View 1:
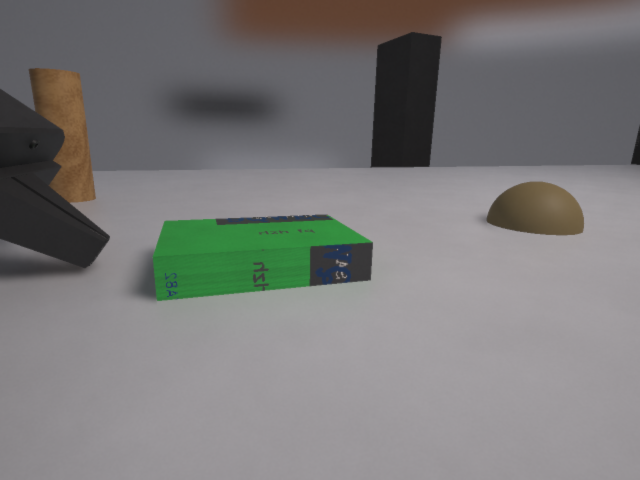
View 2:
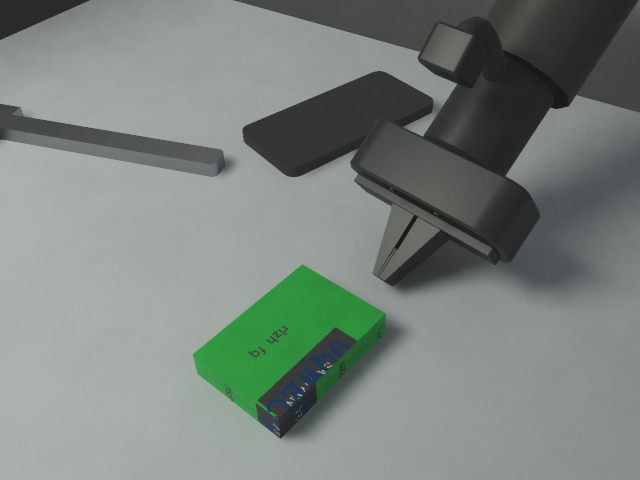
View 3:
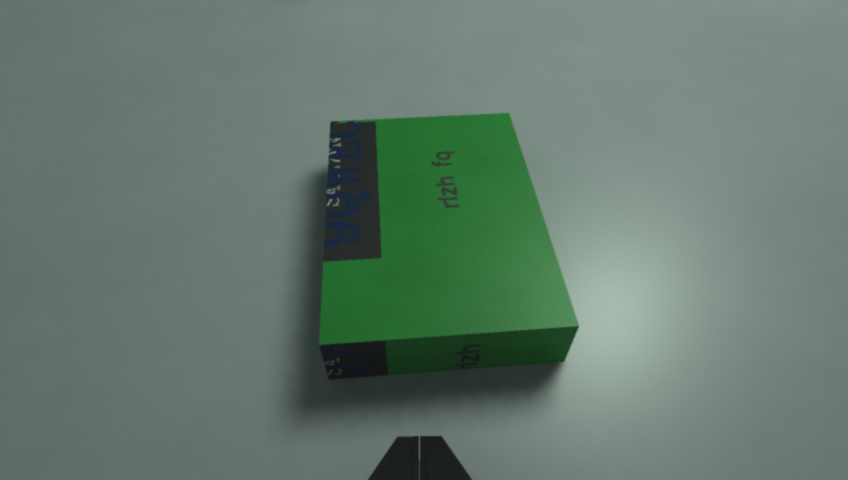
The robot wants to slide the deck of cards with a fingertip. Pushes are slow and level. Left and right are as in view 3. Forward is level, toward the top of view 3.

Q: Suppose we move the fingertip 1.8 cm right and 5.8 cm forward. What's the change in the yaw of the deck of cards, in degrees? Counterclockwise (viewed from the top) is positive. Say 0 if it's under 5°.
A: 12

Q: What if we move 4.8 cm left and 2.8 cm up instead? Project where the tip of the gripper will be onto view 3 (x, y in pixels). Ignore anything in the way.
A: (161, 412)

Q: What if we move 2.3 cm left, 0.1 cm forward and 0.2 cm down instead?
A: (321, 465)
